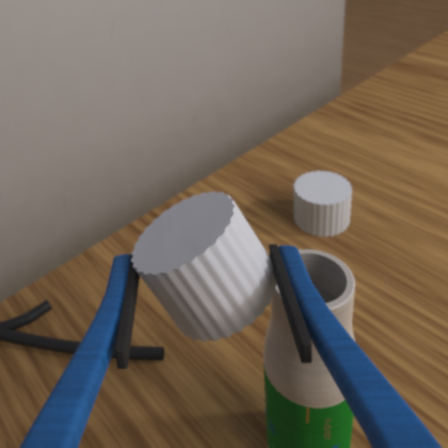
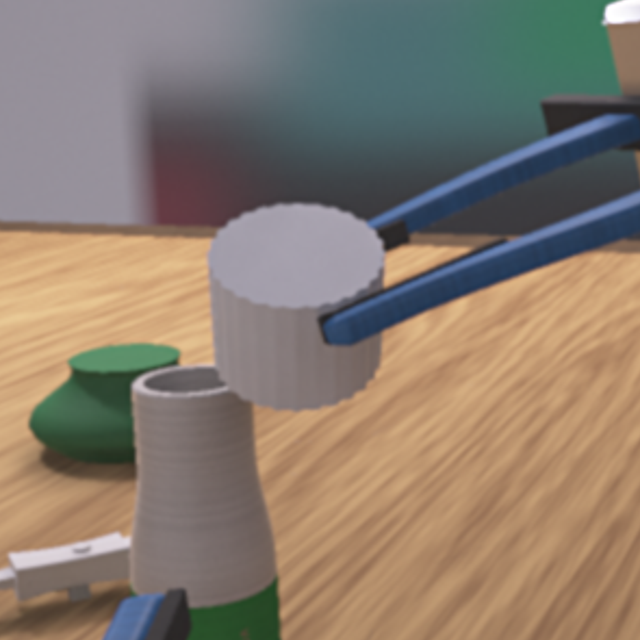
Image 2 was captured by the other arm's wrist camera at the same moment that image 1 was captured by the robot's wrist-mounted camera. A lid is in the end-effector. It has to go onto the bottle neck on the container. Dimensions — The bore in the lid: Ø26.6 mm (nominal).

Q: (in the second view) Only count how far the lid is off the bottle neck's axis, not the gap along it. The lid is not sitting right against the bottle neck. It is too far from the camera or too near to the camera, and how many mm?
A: Too near to the camera, by 20 mm.
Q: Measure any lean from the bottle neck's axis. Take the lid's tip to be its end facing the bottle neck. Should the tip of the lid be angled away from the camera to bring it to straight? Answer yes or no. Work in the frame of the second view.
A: no
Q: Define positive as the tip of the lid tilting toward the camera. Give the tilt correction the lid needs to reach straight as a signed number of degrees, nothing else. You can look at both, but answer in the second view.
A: 26
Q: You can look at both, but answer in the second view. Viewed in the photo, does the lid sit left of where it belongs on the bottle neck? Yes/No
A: No
